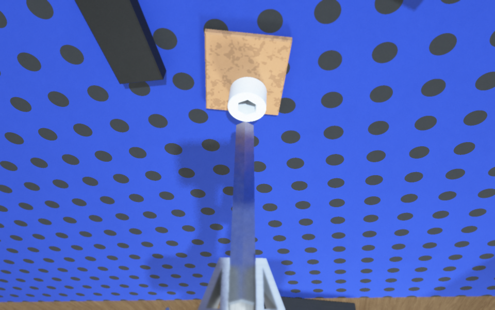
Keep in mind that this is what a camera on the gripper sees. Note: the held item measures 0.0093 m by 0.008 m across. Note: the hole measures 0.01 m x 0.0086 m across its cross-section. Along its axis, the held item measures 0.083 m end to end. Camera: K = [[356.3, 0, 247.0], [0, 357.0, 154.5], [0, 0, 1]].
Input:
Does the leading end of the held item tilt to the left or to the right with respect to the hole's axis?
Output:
left
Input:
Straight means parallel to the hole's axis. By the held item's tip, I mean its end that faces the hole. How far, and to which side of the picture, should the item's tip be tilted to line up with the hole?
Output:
3° to the right
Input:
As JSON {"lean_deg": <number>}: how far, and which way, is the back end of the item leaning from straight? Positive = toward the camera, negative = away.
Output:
{"lean_deg": 6}
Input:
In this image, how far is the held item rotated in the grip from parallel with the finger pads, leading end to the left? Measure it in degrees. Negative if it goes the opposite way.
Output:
0
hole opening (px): (246, 108)
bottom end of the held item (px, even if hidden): (244, 128)
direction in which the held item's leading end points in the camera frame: [0.01, -0.69, 0.73]
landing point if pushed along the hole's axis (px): (246, 108)
